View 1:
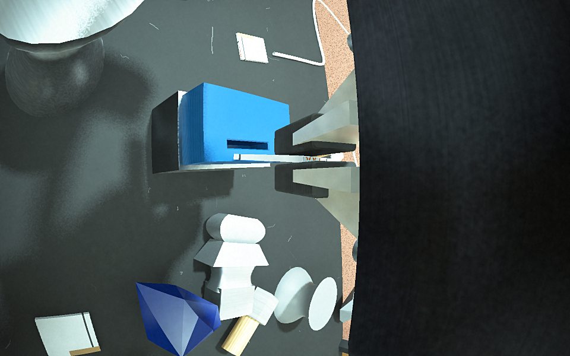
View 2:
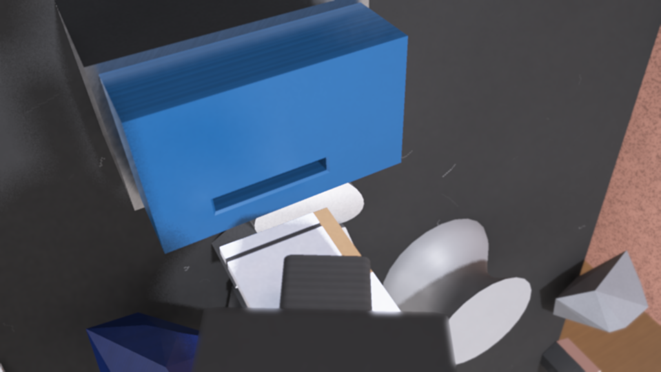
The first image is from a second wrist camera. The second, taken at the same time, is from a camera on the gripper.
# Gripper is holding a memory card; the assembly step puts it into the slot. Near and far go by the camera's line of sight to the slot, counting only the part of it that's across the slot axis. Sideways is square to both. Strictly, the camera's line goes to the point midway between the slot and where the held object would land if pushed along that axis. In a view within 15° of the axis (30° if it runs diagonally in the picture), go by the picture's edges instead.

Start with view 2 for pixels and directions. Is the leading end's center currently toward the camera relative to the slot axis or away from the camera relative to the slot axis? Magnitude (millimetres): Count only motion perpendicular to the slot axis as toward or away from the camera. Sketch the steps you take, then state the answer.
View 2: leading end at [274, 229], slot at [273, 185]
View 1: leading end at [255, 158], slot at [249, 145]
Let g be the gap along the axis, d the offset away from view 2's camera, and s the offset to the right in view 2
s ≈ -4.8 mm
In view 2 it looks 7.6 mm out along the axis: 0.7 g + 0.71 d + 0.02 s = 7.6
In view 1 it looks 5.8 mm across the axis (down is positive): 0.99 d - 0.16 s = 5.8
Solving: g = 5.8 mm, d = 5.1 mm
Answer: Away, 5.1 mm
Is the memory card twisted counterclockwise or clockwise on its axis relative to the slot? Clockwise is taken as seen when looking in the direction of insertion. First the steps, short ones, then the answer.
Across its leading end, its midline runs from [219, 249] to [326, 209]
Matched to the slot, that would run from [220, 251] to [326, 208]
So it's rolled about 2° clockwise
Answer: Clockwise
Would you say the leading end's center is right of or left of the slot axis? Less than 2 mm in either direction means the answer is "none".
Left
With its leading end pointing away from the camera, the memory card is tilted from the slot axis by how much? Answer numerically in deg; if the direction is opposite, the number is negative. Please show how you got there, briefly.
If it were straight, the memory card would be seen about 48° from end-on
It's seen about 54° from end-on
Its tail end leans 54 - 48 = 6° away from the camera, so its leading end points toward the camera
Answer: -6
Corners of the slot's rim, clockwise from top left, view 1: [227, 139], [268, 142], [268, 149], [228, 148]
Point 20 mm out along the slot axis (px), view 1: [284, 138]
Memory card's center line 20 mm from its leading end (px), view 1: [293, 159]
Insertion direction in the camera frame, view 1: [-0.79, 0.04, 0.61]
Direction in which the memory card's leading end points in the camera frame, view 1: [-0.80, -0.07, 0.60]
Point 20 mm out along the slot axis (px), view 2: [317, 247]
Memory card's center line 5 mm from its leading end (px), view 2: [285, 246]
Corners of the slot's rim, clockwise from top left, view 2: [213, 200], [327, 158], [327, 171], [216, 213]
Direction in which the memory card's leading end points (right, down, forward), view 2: [-0.47, -0.65, 0.59]
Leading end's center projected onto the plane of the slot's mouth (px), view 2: [263, 212]
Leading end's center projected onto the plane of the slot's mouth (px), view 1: [245, 159]
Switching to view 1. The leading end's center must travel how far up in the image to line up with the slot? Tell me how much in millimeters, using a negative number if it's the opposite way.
5.9
